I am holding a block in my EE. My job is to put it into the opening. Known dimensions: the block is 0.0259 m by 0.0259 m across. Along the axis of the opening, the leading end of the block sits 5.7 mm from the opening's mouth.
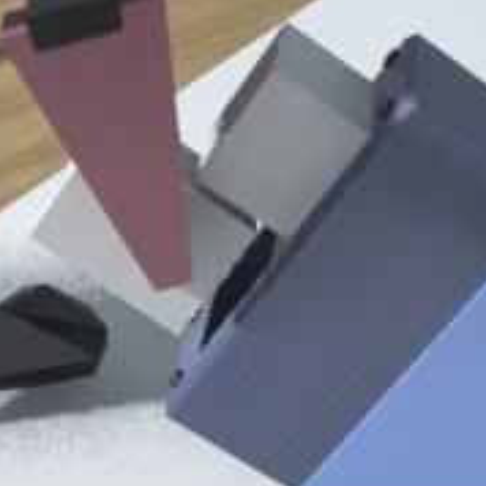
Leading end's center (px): (217, 263)
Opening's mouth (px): (241, 277)
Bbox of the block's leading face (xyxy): [178, 194, 257, 336]
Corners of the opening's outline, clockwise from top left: (284, 201), (271, 262), (197, 356), (215, 291)
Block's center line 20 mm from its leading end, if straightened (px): (132, 208)
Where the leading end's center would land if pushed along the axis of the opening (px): (241, 278)
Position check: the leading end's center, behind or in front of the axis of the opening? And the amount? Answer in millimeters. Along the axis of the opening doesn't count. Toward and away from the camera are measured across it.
Unclear from this view: somewhere between 7.0 mm in front and 7.0 mm behind. I'd look again from closer, or from another side.
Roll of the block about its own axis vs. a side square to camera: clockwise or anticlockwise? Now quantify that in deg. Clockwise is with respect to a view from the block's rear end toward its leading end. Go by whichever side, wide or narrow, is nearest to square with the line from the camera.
16° clockwise
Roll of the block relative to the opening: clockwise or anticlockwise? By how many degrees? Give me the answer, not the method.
12° anticlockwise
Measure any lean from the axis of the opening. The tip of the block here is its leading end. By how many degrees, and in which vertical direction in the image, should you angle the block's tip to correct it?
2° up
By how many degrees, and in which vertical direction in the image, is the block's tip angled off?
2° down
